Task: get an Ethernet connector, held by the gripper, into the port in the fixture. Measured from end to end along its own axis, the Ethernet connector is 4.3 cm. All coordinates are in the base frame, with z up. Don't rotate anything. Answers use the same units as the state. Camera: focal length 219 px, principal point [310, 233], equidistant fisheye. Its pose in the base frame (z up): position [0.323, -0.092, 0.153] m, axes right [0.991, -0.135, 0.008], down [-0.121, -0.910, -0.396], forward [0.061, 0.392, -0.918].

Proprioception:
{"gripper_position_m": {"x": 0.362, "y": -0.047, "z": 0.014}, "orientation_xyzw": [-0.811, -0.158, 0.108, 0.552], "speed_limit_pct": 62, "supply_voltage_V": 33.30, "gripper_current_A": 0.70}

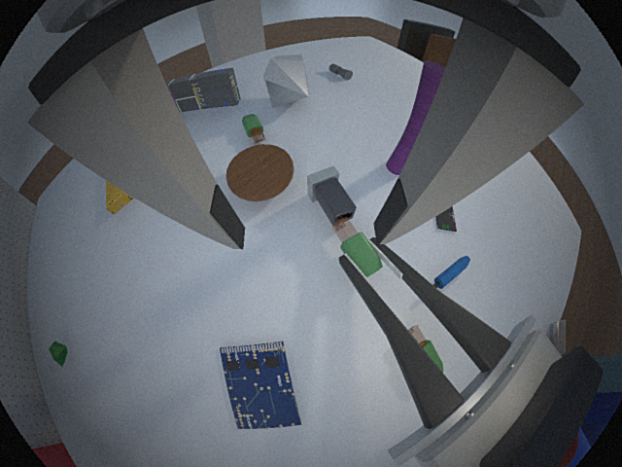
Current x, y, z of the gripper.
{"x": 0.362, "y": -0.047, "z": 0.014}
